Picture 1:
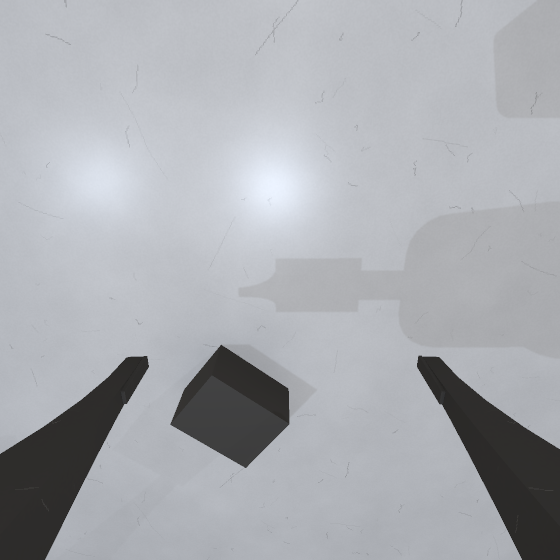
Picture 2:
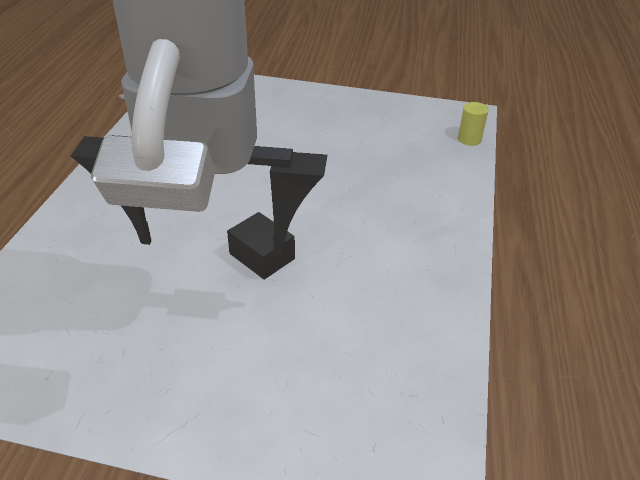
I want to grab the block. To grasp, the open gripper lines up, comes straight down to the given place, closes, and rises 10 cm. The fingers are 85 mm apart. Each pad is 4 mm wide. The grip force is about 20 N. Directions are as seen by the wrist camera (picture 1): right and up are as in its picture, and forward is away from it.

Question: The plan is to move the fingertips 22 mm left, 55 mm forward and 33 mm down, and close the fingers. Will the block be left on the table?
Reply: No

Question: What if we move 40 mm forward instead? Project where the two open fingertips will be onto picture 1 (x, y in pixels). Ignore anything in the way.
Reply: (182, 340) and (381, 340)

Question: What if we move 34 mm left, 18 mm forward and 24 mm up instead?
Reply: (74, 284) and (305, 283)
